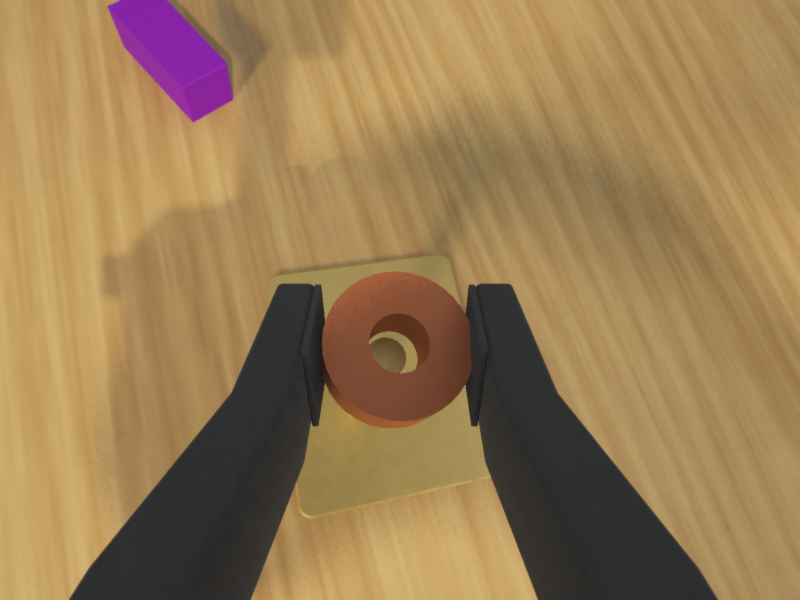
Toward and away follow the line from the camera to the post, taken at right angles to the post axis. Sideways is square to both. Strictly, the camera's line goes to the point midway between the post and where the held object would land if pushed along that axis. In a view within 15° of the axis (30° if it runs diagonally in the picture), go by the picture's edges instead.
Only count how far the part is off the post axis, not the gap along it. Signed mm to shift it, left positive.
0.8 mm
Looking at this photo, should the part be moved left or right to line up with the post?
It should be moved left.
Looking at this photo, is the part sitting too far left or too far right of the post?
It's sitting too far right.
